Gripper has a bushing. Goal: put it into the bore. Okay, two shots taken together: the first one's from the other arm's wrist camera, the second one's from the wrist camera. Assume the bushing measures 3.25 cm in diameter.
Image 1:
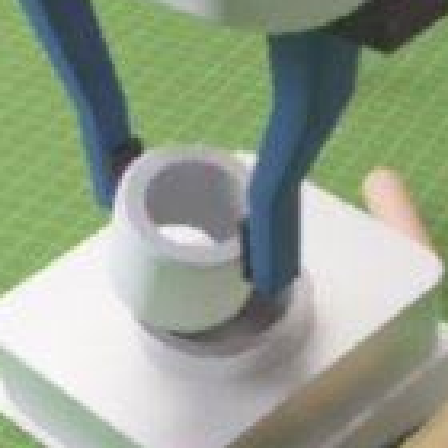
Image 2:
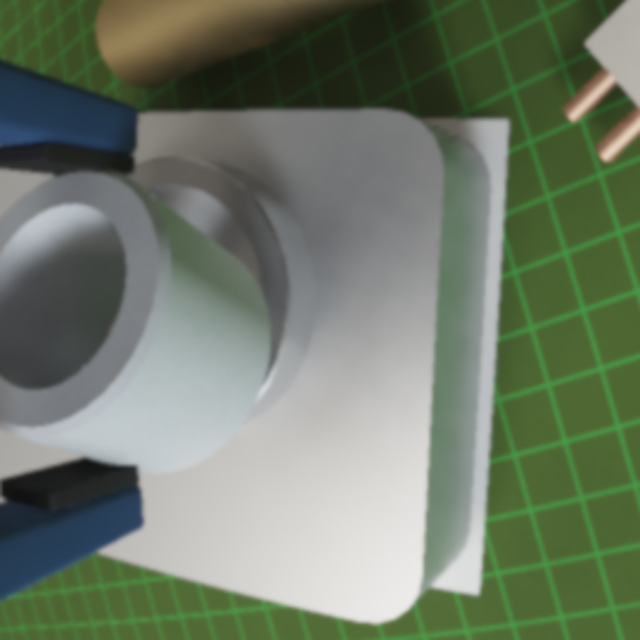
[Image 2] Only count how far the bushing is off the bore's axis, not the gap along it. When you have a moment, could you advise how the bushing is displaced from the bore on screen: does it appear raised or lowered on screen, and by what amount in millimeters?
Lowered, 7.6 mm
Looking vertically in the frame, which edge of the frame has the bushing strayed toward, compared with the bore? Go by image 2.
The bottom edge
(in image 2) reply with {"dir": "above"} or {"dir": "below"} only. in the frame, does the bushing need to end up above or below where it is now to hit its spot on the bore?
{"dir": "above"}
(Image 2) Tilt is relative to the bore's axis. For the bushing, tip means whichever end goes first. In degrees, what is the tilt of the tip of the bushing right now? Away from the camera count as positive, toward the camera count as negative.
+3.6°
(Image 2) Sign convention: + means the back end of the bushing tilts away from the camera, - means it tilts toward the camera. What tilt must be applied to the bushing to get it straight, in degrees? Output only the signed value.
+3.6
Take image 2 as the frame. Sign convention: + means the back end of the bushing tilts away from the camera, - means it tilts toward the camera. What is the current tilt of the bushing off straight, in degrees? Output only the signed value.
-3.6
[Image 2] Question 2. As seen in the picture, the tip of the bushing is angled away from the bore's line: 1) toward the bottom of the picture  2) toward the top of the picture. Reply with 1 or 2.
1
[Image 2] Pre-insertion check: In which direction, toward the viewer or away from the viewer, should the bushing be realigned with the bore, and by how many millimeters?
Away from the viewer, 4.2 mm
